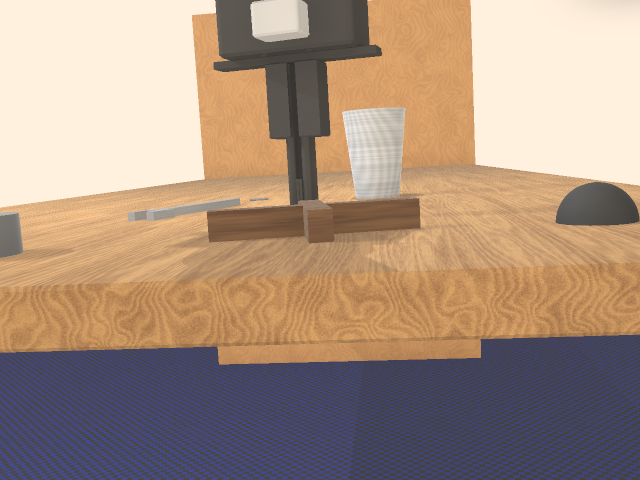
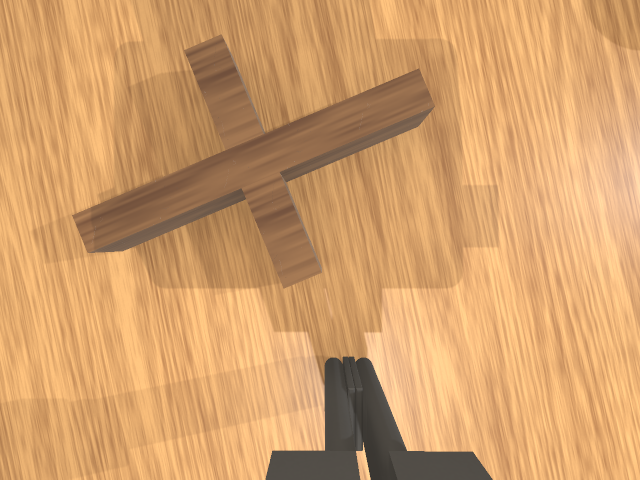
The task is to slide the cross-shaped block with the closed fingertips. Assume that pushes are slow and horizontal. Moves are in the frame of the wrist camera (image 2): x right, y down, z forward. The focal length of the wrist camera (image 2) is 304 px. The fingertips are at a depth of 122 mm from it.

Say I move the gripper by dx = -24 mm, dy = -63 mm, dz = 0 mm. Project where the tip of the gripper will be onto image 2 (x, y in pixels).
(288, 222)

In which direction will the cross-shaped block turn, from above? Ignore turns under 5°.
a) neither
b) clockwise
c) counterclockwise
a
